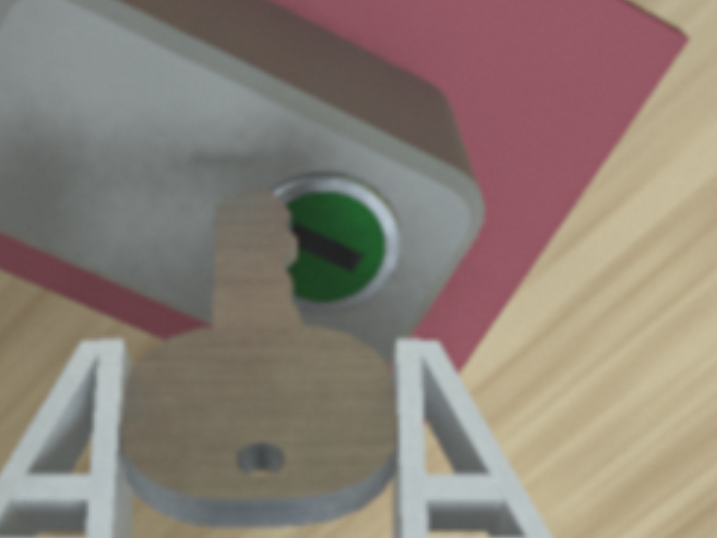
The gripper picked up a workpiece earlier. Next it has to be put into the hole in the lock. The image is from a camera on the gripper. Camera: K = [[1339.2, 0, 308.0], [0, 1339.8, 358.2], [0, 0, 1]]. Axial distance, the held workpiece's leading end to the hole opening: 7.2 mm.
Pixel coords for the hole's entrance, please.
x=324, y=247

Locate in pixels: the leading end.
x=256, y=197

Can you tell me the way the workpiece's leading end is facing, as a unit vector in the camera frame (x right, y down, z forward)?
[-0.04, -0.60, 0.80]

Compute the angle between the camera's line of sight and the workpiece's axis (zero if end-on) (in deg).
30

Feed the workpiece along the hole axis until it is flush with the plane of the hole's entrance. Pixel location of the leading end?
x=256, y=169

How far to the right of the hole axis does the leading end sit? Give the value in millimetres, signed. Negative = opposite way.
-7.2

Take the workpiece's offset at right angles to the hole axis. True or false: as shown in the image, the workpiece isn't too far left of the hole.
False

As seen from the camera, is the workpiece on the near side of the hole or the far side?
near

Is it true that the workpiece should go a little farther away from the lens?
Yes

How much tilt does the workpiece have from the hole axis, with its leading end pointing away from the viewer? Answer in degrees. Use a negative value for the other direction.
-6

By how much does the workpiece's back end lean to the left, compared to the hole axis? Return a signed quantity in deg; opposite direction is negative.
0

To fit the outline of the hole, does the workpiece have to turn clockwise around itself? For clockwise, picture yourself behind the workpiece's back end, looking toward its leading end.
yes
